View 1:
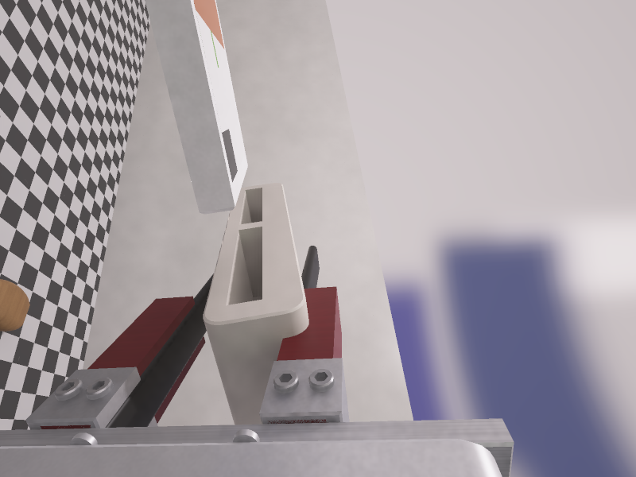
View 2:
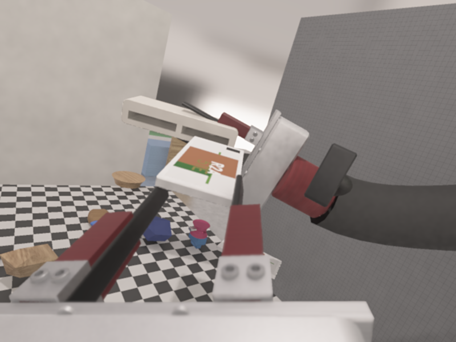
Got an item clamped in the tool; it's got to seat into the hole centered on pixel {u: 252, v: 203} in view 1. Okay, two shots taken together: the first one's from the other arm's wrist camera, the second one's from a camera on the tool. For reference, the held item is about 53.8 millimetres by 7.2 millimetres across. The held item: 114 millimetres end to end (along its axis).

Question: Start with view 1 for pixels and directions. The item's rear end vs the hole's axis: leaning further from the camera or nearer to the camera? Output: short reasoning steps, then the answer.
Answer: If it were straight, the item would be seen about 76° from end-on
It's seen about 79° from end-on
Its rear end leans 79 - 76 = 3° further from the camera, so its leading end points nearer to the camera
Answer: Further
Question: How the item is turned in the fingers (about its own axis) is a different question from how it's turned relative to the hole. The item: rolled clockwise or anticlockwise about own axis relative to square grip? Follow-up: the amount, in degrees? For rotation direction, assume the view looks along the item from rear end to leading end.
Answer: Clockwise, 22 deg
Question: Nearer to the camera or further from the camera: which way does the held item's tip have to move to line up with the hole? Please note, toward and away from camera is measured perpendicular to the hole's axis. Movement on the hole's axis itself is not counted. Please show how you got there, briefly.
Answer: View 1: leading end at [230, 185], hole at [252, 203]
View 2: leading end at [218, 146], hole at [152, 121]
Let g be the gap along the axis, d the offset away from view 1's camera, and s the offset to the right in view 1
s ≈ -6.4 mm
In view 1 it looks 5.7 mm out along the axis: 0.96 g + 0.29 d + 0.01 s = 5.7
In view 2 it looks -44.9 mm out along the axis: 0.36 g + 0.74 d - 0.57 s = -44.9
Solving: g = 30.3 mm, d = -80.3 mm
Answer: Further
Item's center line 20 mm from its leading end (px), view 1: [213, 108]
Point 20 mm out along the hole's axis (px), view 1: [245, 165]
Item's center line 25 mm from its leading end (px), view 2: [215, 153]
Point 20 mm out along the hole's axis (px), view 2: [146, 124]
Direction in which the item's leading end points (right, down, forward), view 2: [0.10, -0.36, 0.93]
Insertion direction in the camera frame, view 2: [0.05, -0.37, 0.93]
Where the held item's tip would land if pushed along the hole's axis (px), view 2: [220, 139]
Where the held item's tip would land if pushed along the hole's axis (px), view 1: [251, 282]
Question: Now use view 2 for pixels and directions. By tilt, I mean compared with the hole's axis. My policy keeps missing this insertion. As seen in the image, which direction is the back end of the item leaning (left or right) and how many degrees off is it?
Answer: Left, 3 degrees
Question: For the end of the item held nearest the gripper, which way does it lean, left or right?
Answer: left
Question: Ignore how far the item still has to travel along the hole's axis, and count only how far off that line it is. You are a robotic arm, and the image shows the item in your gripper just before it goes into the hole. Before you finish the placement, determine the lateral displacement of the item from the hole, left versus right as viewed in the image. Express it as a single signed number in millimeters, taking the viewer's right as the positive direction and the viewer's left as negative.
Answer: +79.0 mm
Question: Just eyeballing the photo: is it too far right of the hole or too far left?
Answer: It's too far right.
